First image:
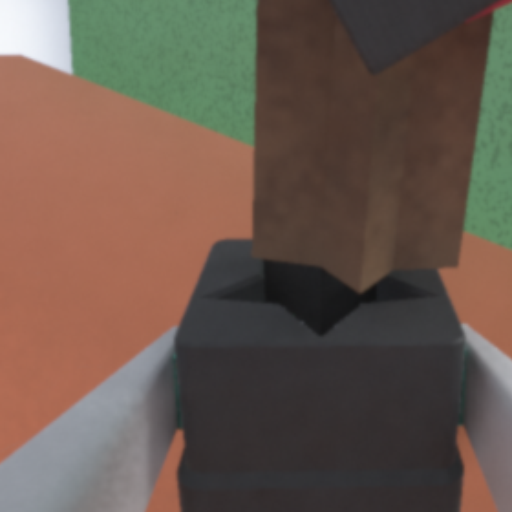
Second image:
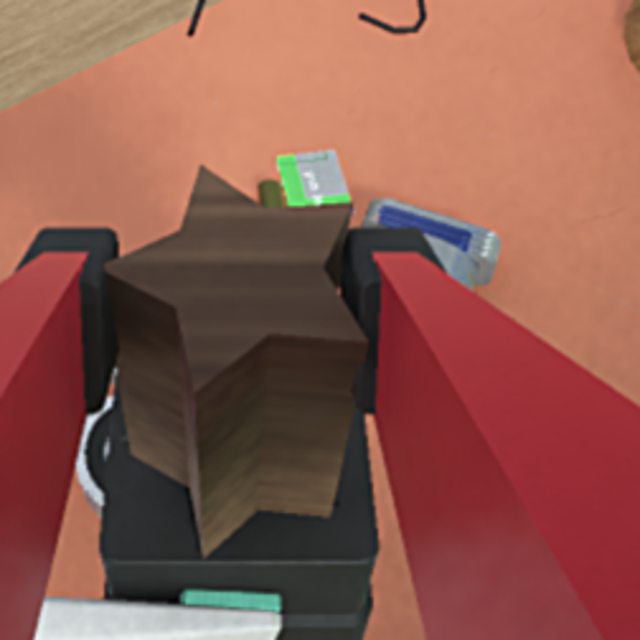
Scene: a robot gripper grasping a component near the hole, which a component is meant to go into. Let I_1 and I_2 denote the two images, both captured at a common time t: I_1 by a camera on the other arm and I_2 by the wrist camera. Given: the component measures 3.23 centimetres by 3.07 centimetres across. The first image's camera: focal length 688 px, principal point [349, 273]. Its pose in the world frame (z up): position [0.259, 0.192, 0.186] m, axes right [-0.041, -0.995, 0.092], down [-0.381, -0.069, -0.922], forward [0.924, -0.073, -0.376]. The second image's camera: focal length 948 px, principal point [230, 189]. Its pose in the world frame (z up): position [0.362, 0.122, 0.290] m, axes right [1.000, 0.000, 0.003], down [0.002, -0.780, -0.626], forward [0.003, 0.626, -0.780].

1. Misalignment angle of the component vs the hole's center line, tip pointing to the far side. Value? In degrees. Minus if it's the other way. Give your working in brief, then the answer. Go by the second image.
If it were straight, the component would be seen about 28° from end-on
It's seen about 24° from end-on
Its back end leans 28 - 24 = 4° to the near side, so its tip points to the far side
=> 4
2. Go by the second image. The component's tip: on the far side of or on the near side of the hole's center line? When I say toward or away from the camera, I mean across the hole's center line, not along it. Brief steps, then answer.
The second image: tip at [238, 454], hole at [238, 439]
The first image: tip at [354, 250], hole at [320, 281]
Let g be the gap along the axis, d the offset away from the second image's camera, and s the offset to the right in the second image
s ≈ 0.1 mm
In the second image it looks -2.2 mm out along the axis: 0.48 g + 0.88 d = -2.2
In the first image it looks 5.0 mm out along the axis: 0.92 g + 0.01 d + 0.39 s = 5.0
Solving: g = 5.5 mm, d = -5.5 mm
=> near side
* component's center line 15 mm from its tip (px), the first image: [361, 159]
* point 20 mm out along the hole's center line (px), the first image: [320, 162]
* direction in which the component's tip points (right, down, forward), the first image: [-0.07, 0.92, 0.38]
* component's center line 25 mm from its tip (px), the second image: [240, 376]
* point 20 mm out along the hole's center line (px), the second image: [239, 373]
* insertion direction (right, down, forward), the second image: [0.00, 0.69, 0.73]
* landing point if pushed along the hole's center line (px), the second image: [238, 470]
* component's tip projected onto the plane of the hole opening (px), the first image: [353, 281]
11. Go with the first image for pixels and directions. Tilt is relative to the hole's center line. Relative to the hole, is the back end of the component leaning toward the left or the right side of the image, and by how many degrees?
Toward the right side, 3 degrees
